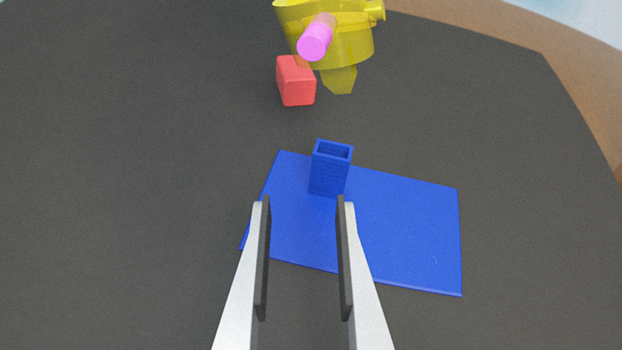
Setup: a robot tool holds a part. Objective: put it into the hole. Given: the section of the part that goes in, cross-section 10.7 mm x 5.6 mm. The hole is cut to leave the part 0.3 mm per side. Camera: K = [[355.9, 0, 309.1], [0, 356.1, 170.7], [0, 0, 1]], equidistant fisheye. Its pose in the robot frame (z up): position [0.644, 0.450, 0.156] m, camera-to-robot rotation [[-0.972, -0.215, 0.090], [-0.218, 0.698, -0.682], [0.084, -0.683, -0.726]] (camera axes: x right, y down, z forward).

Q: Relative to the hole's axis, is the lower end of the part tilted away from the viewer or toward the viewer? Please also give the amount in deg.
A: Toward, 1°

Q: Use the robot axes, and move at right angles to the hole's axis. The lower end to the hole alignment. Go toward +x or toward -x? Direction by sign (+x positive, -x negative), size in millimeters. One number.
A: -0.3

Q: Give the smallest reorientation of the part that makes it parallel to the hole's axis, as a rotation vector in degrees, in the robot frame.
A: [0, -21, 0]

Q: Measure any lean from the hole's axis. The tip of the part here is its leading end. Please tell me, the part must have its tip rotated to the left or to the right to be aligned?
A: To the left.

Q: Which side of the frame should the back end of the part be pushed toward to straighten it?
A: Right

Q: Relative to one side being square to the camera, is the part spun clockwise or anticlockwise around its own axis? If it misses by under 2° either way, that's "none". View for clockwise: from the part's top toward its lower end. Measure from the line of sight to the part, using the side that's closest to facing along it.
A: Clockwise

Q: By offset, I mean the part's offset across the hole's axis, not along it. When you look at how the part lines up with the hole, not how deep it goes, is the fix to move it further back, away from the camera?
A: No

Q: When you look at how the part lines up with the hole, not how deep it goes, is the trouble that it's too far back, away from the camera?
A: Yes

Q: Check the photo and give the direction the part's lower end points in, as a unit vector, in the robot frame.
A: [-0.35, -0.01, -0.94]

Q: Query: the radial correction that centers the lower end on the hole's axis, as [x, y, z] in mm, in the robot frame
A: [-0.3, 5.3, 0.0]

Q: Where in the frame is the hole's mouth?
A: [333, 149]

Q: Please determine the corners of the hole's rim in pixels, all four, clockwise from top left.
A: [320, 141], [349, 147], [347, 158], [316, 152]

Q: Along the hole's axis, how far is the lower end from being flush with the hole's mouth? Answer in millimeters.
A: 22.4 mm

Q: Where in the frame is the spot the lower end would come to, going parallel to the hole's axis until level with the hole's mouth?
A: [335, 140]
